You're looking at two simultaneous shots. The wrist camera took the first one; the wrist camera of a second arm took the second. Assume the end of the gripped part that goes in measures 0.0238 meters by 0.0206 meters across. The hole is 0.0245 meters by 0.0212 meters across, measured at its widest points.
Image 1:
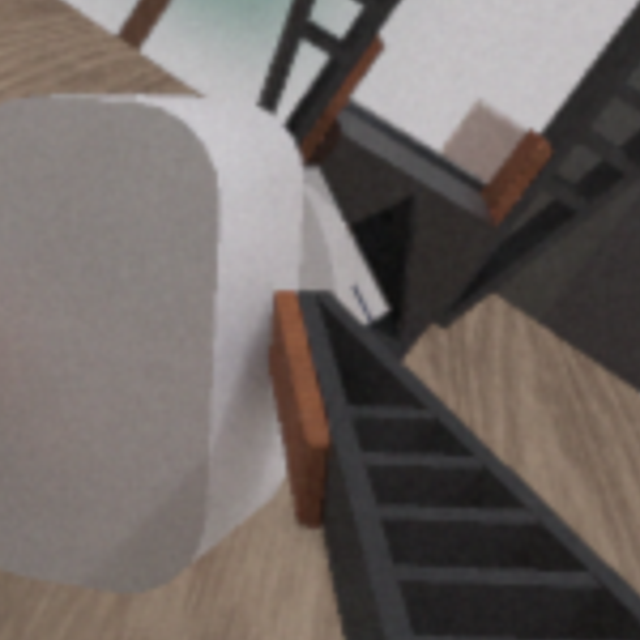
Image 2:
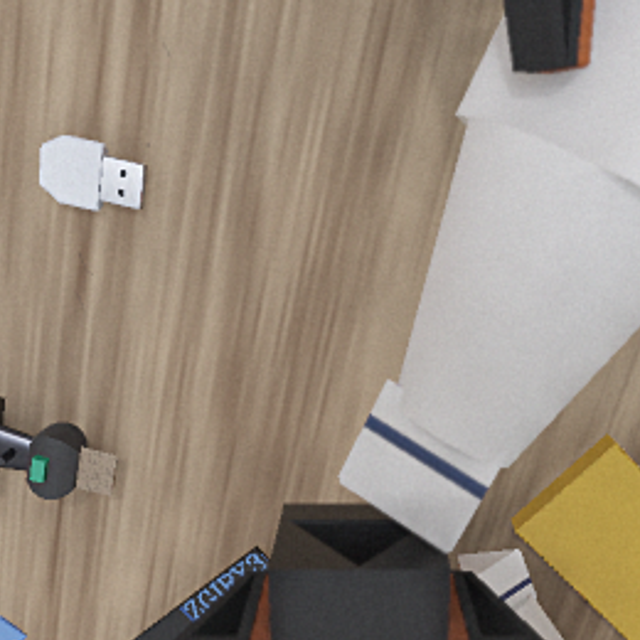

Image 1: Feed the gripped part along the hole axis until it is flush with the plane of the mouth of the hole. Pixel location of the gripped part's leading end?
x=312, y=249

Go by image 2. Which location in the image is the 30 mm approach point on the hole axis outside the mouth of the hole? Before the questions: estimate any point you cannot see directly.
x=359, y=361

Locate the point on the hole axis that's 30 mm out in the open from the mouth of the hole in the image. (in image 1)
x=389, y=352

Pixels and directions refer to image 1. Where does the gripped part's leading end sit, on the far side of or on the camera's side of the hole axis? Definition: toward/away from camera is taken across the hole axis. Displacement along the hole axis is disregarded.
camera's side

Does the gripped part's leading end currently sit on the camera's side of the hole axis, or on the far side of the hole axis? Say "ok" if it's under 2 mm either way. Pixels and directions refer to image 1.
camera's side

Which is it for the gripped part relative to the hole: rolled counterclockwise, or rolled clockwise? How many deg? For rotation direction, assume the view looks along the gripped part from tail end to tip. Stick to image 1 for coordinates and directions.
33° counterclockwise

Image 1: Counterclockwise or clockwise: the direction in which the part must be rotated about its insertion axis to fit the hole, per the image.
clockwise

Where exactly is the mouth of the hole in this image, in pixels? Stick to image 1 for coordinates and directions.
x=360, y=270

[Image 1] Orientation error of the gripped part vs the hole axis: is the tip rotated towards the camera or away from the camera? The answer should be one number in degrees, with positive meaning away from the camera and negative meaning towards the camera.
21

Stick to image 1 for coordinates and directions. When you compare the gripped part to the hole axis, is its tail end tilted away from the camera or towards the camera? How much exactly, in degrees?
21° towards

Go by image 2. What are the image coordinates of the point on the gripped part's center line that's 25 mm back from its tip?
x=476, y=386

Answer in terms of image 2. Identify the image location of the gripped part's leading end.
x=406, y=513

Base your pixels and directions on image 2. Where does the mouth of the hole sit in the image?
x=359, y=533

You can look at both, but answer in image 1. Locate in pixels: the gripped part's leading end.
x=314, y=257

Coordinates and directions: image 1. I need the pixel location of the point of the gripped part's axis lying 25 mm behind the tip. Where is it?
x=265, y=275

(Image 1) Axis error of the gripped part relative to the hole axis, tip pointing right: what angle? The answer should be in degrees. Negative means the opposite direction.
16

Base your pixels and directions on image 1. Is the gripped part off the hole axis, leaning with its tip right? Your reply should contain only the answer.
yes

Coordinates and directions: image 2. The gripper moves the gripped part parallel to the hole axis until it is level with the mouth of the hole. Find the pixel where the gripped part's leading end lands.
x=405, y=531
